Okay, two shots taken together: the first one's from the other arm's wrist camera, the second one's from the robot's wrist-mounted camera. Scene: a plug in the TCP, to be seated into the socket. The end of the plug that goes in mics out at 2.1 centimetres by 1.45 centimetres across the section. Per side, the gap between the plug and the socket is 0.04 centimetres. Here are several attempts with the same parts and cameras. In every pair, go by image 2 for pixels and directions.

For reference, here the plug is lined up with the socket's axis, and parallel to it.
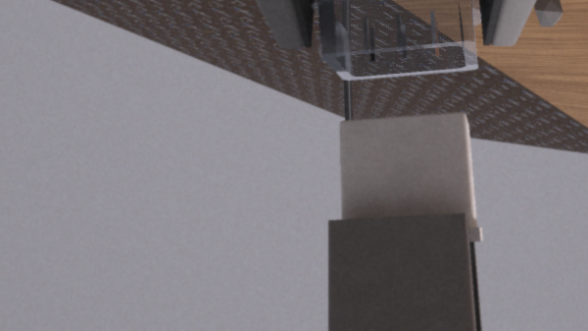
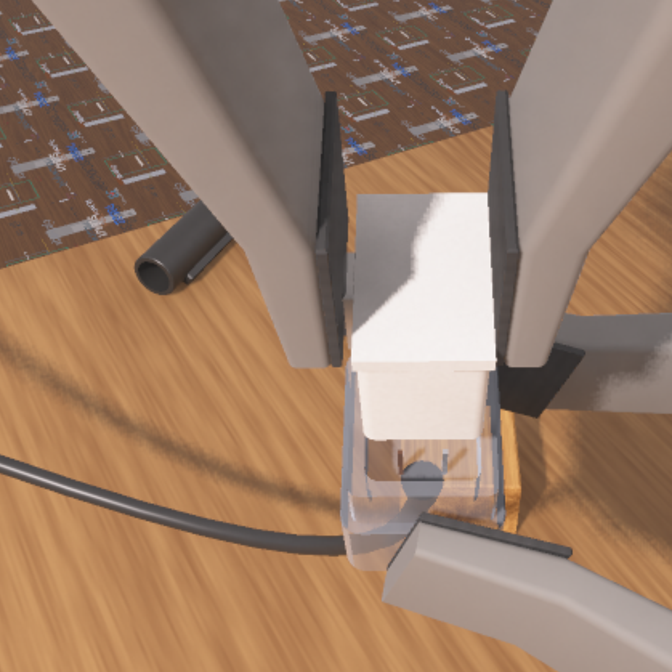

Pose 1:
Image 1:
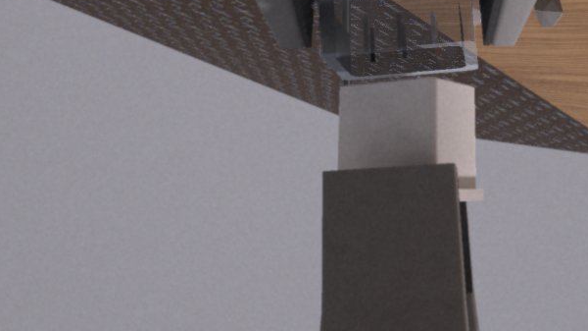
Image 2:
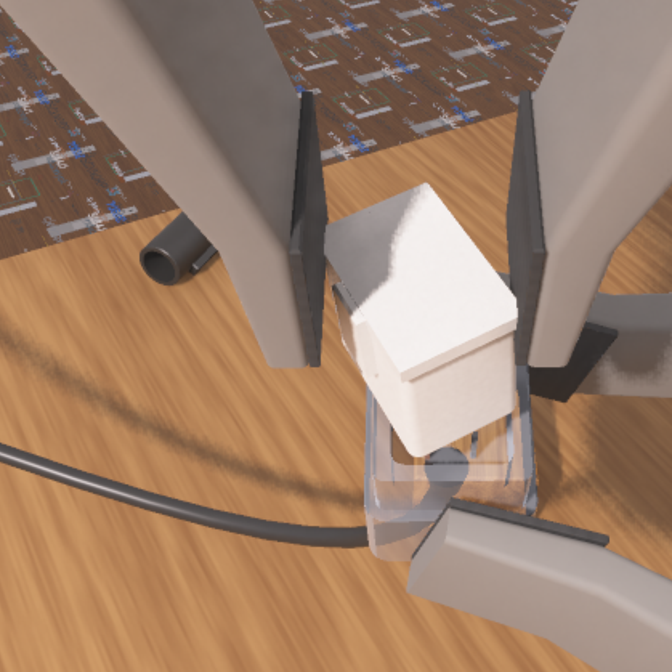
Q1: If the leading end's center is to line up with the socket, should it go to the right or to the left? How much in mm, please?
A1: 3.1 mm right

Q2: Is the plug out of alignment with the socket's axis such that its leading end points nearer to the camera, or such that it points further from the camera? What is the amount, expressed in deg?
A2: 4° nearer
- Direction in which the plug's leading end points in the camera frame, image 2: [0.07, 0.59, 0.80]
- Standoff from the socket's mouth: 3.6 mm

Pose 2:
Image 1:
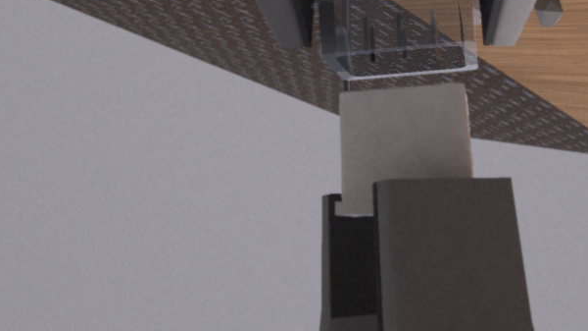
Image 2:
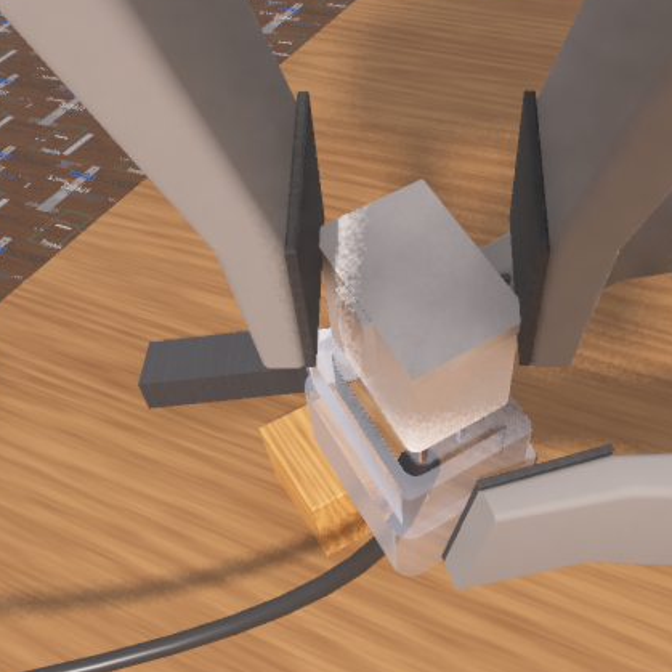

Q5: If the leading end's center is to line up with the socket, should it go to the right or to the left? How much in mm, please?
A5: 0.0 mm

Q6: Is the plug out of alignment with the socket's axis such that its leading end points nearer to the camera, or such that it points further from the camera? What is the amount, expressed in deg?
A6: 0°
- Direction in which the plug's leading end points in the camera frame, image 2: [0.00, 0.53, 0.85]
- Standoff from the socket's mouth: 5.9 mm

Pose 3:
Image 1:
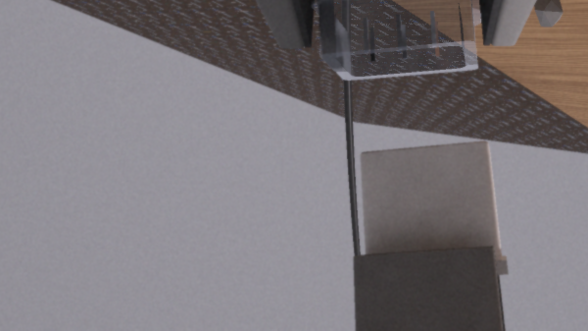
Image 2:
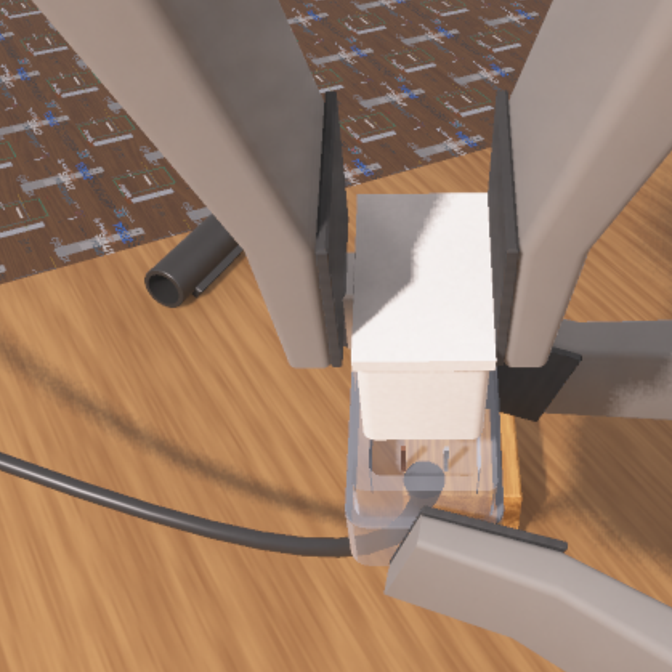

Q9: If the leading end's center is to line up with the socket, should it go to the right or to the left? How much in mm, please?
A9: 0.3 mm right

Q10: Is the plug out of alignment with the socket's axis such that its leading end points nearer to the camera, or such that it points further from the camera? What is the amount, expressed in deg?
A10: 1° further
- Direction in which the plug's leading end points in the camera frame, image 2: [0.00, 0.53, 0.85]
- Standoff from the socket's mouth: 15.9 mm

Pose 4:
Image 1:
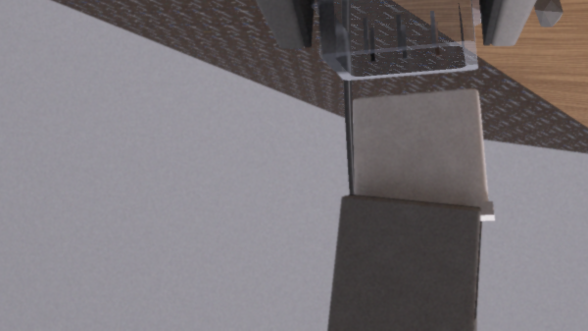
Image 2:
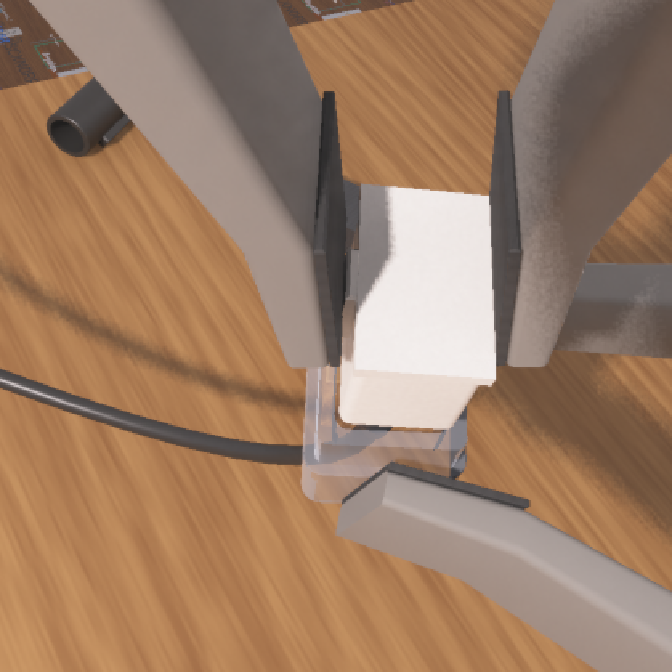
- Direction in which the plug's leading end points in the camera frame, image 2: [-0.17, 0.40, 0.90]
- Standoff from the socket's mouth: 7.5 mm

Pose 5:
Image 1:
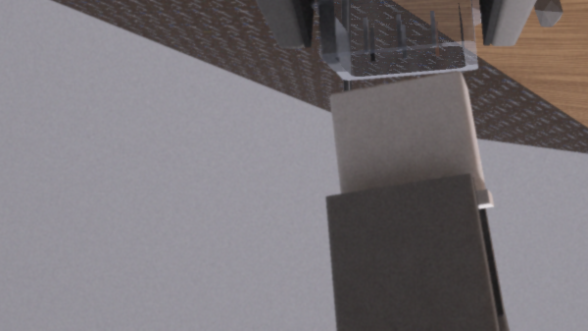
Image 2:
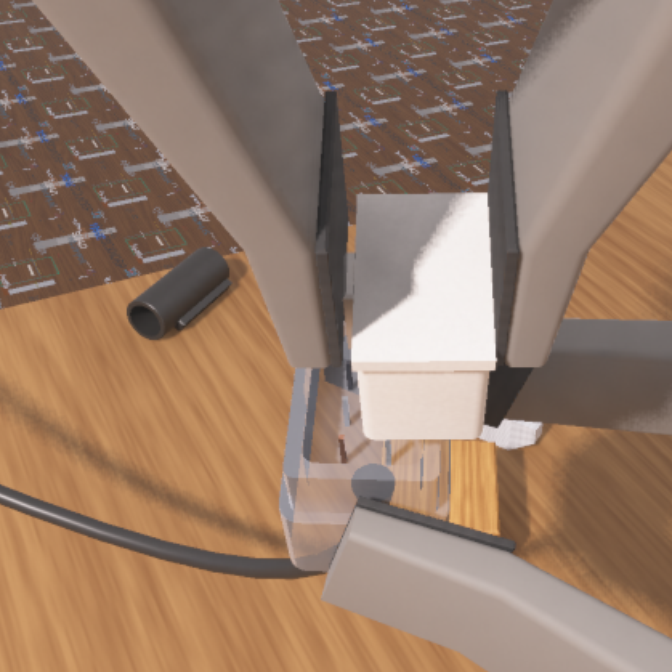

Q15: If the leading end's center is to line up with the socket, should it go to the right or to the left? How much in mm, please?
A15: 7.3 mm left

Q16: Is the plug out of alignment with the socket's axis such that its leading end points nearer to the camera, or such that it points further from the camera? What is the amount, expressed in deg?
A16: 5° further
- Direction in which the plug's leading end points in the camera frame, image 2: [0.00, 0.53, 0.85]
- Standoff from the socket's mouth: 6.8 mm
